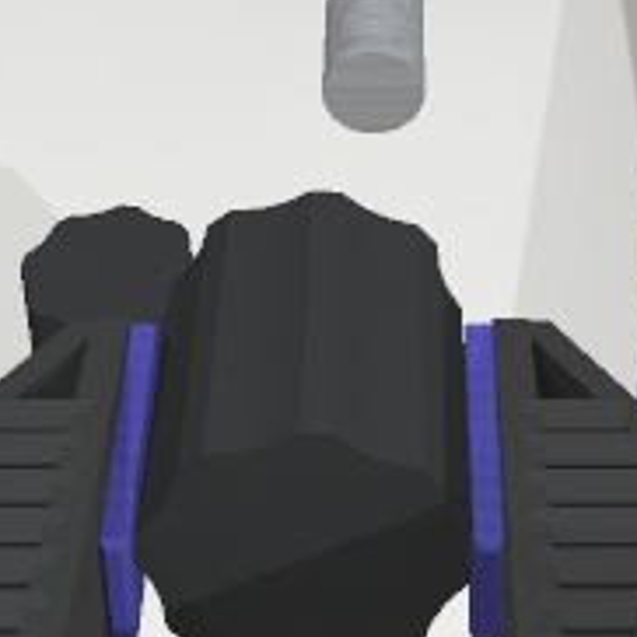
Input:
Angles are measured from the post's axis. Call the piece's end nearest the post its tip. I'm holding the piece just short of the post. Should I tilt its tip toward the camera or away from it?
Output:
Toward the camera.
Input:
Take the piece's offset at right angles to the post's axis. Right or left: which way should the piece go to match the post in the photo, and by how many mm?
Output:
Right, 4 mm
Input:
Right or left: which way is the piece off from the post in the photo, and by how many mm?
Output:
Left, 4 mm
